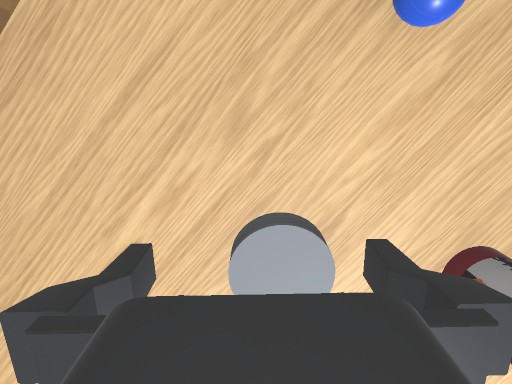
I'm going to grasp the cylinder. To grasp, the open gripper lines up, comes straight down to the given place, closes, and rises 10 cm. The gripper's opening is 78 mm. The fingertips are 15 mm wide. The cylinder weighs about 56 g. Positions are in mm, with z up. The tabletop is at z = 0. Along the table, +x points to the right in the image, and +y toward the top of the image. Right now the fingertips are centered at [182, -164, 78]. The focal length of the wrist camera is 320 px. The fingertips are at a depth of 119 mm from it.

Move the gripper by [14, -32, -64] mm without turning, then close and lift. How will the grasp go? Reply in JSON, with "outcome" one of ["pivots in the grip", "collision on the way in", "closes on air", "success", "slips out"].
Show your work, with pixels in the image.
Open fingertips: [214, 257] and [346, 254]
Their height above the table: 14 mm
Way in: clear.
The fingers overlap it by 6 mm from their tips.
Width at the pads: 61 mm
Once gripped, the pads press on it head-on.
Weight: about 56 g
Center of mass: [280, 265], 9 mm horizontally from the middle of where it's gripped
The pads can hold that.
Answer: {"outcome": "success"}
